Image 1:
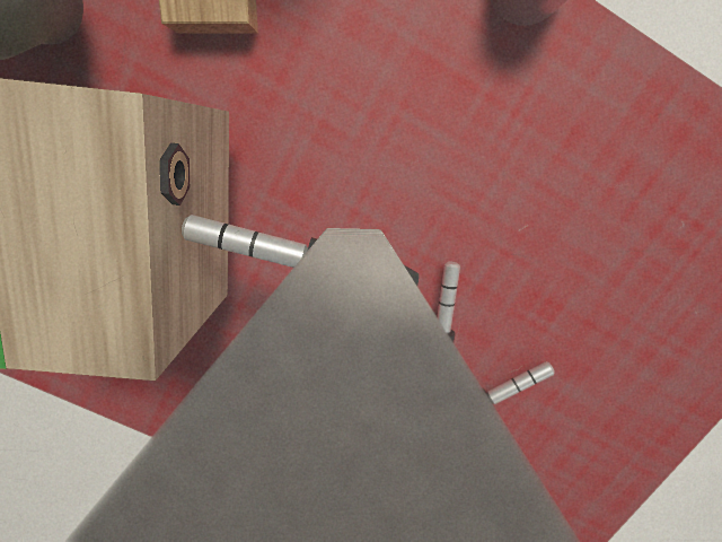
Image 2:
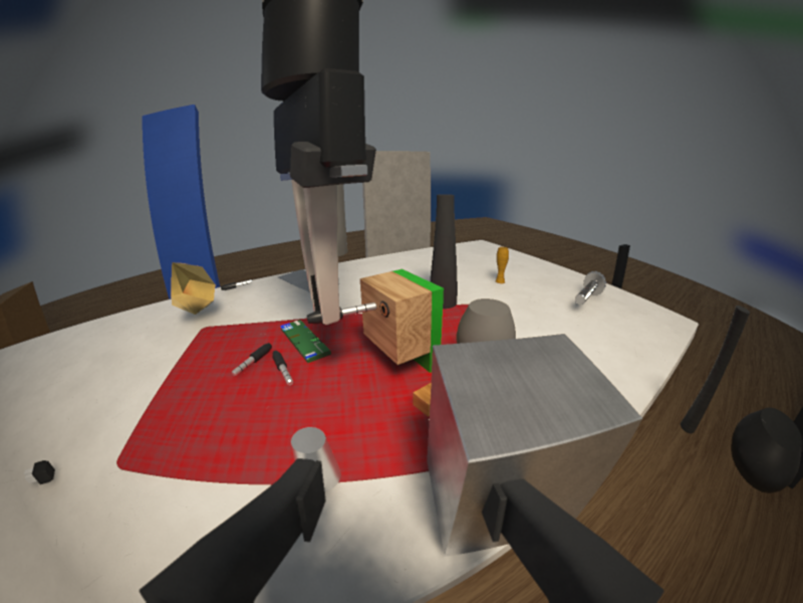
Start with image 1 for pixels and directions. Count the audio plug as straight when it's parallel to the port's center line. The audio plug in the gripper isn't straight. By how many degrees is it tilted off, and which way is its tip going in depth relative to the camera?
2°, tip toward the camera
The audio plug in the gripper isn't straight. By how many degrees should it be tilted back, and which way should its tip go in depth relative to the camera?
2°, tip away from the camera
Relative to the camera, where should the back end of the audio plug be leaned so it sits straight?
Toward the camera
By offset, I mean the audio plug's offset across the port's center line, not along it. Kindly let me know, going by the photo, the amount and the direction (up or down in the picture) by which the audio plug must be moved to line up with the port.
Up, 12 mm
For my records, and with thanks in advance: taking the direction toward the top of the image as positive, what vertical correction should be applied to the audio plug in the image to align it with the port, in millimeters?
+12 mm
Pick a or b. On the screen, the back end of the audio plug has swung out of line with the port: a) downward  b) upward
a
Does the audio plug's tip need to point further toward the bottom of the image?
Yes
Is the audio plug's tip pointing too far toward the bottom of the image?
No
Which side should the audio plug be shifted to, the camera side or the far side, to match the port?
The camera side, 3 mm.
